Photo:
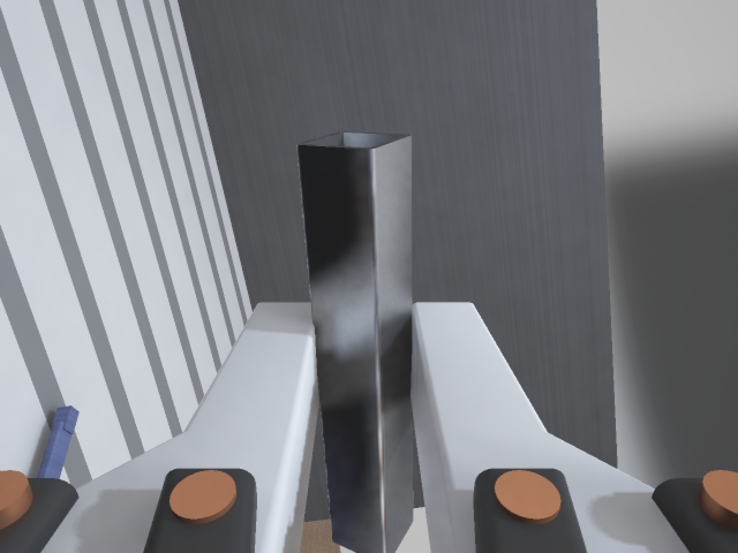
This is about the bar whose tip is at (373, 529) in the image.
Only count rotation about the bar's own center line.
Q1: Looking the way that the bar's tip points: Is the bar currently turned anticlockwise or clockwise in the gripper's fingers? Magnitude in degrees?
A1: 29.5 degrees clockwise
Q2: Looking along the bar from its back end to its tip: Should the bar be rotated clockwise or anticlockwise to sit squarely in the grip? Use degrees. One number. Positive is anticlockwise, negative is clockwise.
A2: 29.5
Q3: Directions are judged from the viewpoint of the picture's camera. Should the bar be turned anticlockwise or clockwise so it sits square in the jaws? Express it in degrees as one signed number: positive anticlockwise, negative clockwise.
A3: 29.5
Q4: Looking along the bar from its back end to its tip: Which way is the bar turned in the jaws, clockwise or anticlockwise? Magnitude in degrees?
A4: 29.5 degrees clockwise
